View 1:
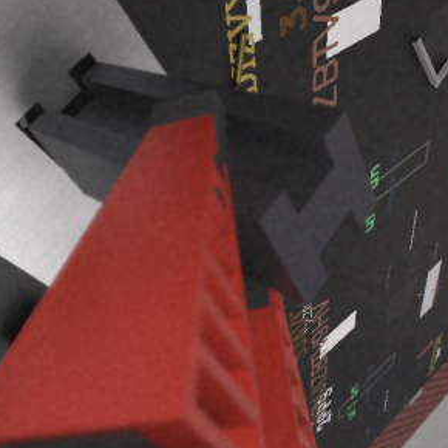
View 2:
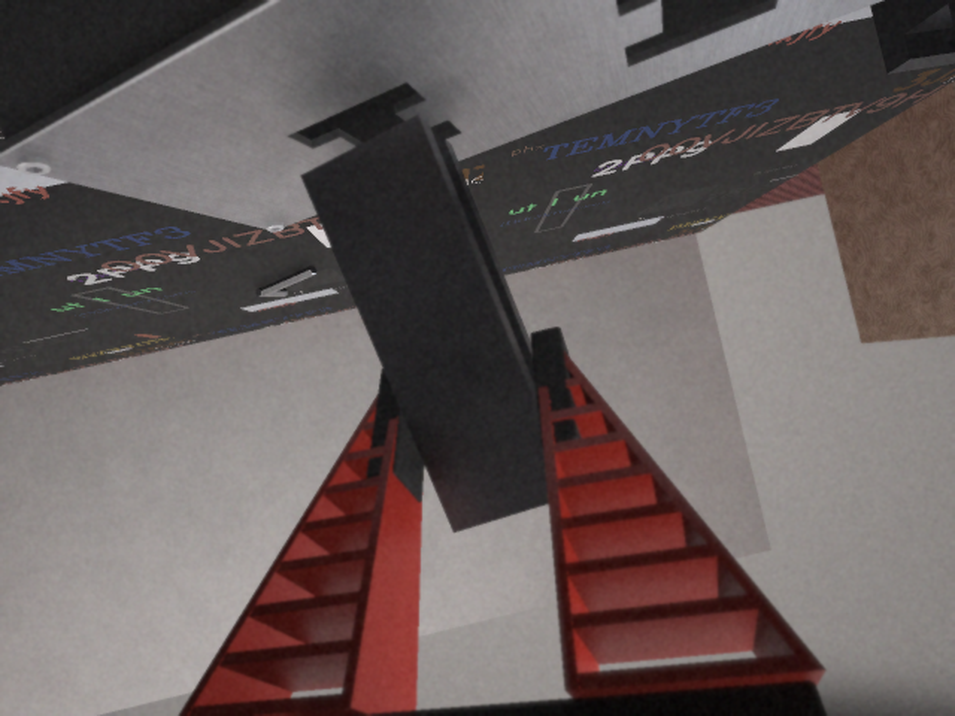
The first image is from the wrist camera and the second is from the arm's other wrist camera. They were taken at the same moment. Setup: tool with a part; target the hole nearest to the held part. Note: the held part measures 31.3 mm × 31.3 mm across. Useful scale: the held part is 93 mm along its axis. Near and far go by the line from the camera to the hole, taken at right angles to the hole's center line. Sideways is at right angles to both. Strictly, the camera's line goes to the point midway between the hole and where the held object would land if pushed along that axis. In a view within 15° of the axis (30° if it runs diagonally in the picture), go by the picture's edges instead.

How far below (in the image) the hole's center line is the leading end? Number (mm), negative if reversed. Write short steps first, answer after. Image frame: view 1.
Leading end at x=90, y=128, hole at x=81, y=118
Gap along the axis ≈ 6.4 mm
Pushed straight in, it lands at x=81, y=121
Its miss has a component of 2.4 px down in the image
Scale that way ≈ 2.99 px/mm
Offset = 2.4 / 2.99 = 0.8 mm
So: 0.8
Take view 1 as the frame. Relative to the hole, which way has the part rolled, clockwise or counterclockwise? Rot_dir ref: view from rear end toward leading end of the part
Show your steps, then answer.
Across its leading end, its midline runs from x=56, y=162 to x=122, y=97
Matched to the hole, that would run from x=60, y=165 to x=119, y=93
So it's rolled about 7° clockwise
So: clockwise
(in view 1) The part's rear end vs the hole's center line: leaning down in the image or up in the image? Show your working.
Leading end at x=90, y=128
50 mm back along its center line: x=191, y=164
If it were straight, that would be at x=183, y=199
The difference has a component of 32.8 px up in the image
At about 3.71 px/mm, that's 32.8 / 3.71 = 8.8 mm
Its rear end leans asin(8.8 / 50) = 10° that way, so its leading end points down in the image
So: up
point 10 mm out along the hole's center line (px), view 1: x=96, y=130
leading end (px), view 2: x=382, y=158
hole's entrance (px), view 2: x=380, y=134
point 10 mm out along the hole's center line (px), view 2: x=389, y=172
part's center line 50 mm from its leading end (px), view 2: x=457, y=340
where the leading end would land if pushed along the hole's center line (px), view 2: x=376, y=134
